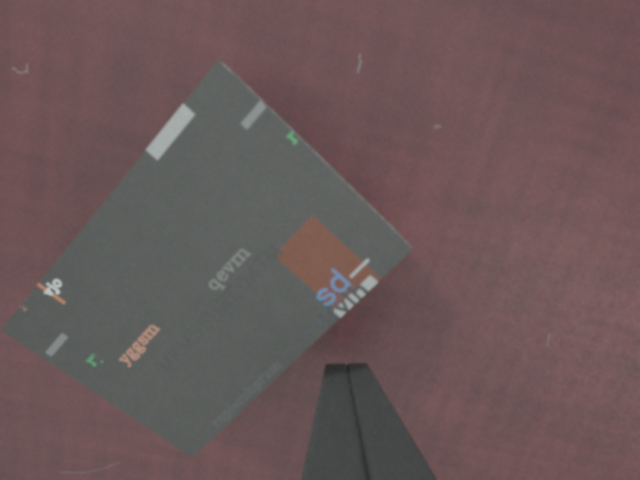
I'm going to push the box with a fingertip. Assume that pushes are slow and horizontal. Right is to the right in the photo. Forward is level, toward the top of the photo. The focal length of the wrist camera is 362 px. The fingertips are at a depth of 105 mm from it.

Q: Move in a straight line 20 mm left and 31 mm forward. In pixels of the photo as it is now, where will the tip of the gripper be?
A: (272, 274)

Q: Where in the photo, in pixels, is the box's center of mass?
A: (214, 273)

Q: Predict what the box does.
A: It slides, and turns counterclockwise by about 15° (seen from above).
